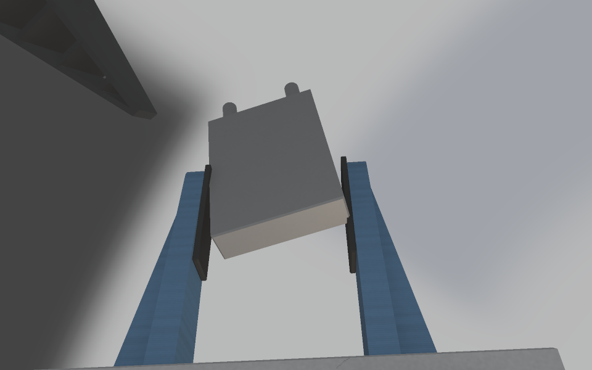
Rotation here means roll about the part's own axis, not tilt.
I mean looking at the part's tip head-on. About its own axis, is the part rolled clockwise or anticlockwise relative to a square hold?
Clockwise

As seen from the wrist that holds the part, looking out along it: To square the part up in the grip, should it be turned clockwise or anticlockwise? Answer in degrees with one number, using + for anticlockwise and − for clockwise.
-11

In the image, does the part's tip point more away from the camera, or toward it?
Away
